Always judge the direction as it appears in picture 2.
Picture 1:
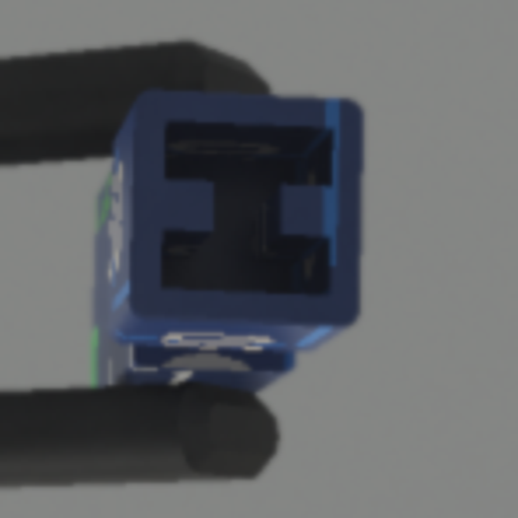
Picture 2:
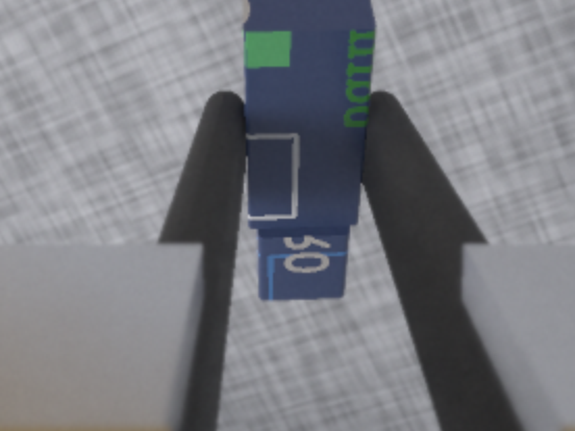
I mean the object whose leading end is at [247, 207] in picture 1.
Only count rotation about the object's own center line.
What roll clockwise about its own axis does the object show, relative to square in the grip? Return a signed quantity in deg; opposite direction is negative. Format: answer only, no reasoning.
-2

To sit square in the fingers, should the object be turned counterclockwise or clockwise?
clockwise
